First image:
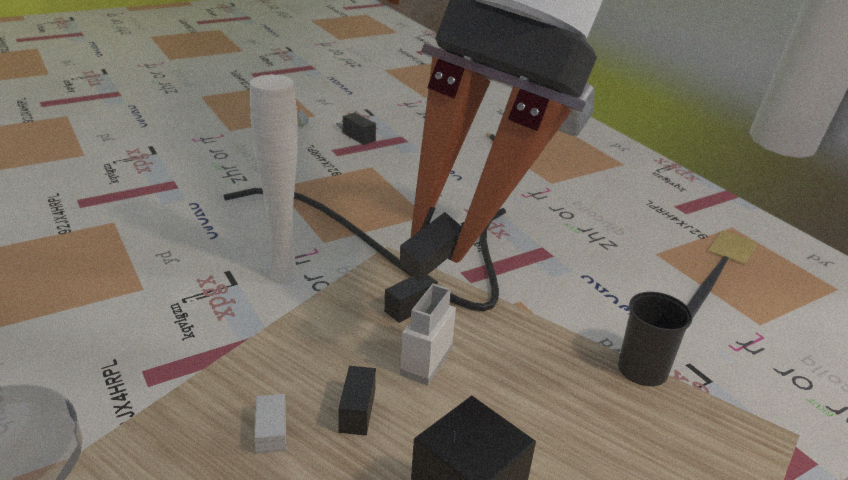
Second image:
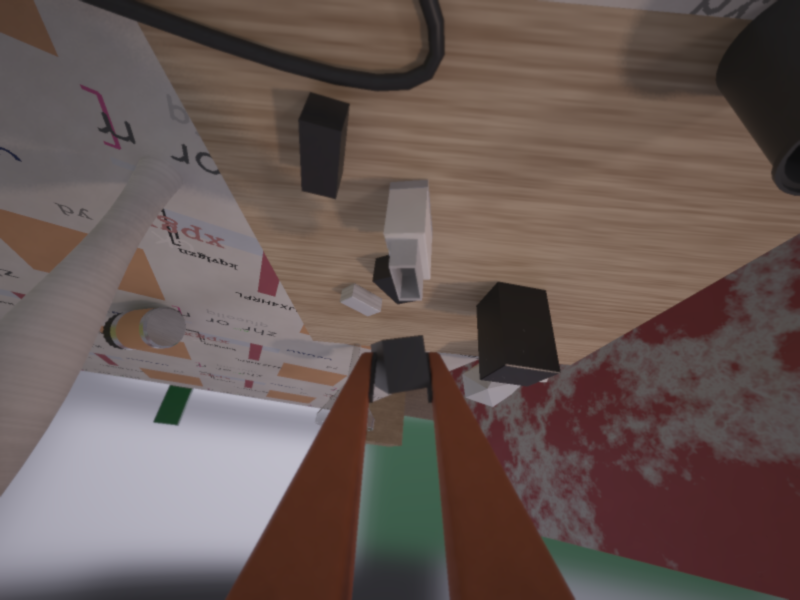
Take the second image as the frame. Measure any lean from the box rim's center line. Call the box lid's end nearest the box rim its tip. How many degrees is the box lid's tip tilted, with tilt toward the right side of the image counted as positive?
-13°
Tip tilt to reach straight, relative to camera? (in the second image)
20° away from the camera.
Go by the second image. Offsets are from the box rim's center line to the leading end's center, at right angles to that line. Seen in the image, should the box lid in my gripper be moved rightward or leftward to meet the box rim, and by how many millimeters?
Rightward, 3.6 mm
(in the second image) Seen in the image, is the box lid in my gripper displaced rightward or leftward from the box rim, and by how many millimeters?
Leftward, 3.6 mm
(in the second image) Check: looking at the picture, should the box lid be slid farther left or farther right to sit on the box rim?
Farther right
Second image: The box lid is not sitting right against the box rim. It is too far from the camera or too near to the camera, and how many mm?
Too near to the camera, by 1.4 mm.
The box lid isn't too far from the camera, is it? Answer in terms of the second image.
No, it isn't.
